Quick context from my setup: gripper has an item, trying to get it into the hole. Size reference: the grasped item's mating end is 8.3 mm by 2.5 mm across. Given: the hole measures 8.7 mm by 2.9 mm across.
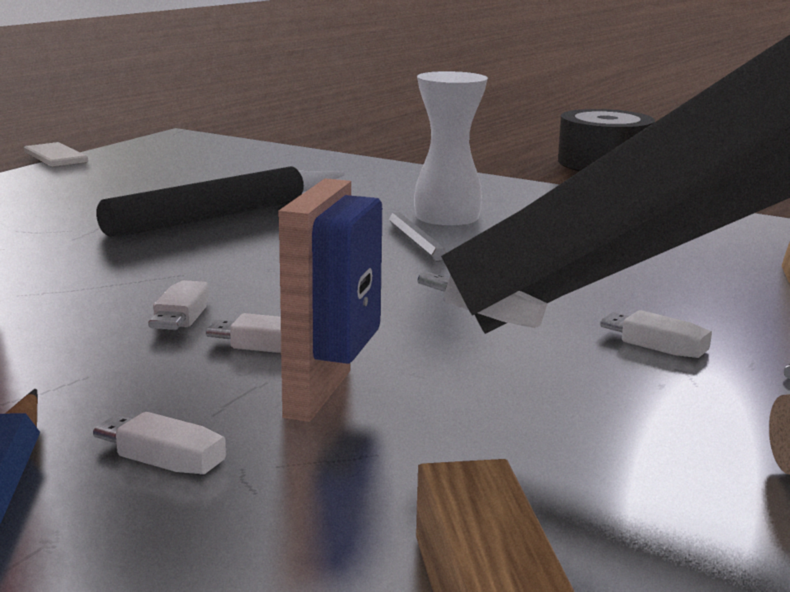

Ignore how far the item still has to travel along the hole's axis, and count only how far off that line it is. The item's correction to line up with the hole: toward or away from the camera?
Toward

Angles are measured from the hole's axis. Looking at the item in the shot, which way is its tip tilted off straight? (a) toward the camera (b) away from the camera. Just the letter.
b

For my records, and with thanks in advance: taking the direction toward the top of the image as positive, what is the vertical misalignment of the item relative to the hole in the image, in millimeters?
+3 mm

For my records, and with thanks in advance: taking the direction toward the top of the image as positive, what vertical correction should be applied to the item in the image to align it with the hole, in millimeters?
-3 mm

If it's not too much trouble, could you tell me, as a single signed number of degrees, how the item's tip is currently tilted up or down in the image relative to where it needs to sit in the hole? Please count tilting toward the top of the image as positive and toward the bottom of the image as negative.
+11°

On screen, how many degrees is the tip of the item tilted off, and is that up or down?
11°, up

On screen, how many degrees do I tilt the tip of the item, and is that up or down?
11°, down
